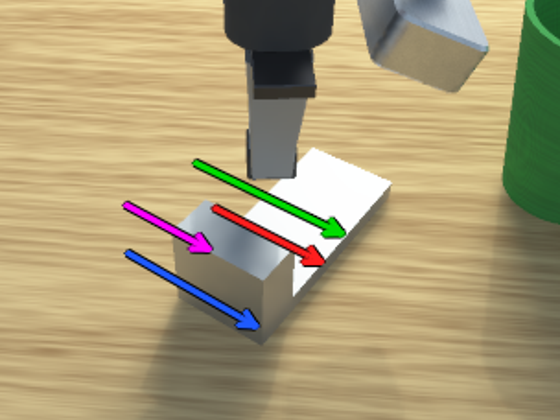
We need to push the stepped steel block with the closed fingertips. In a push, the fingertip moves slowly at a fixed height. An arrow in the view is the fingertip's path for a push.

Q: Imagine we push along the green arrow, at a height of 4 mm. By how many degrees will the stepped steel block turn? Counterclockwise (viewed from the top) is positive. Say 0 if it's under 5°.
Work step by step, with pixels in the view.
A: The push goes from [195, 163] to [341, 233].
In the view, it goes mostly right.
The center of mass is at [268, 247]. Projected to the push's height, it's at [268, 262].
The push's line passes above the center of mass.
Pushing right, above the center of mass, turns it clockwise.
Answer: -45
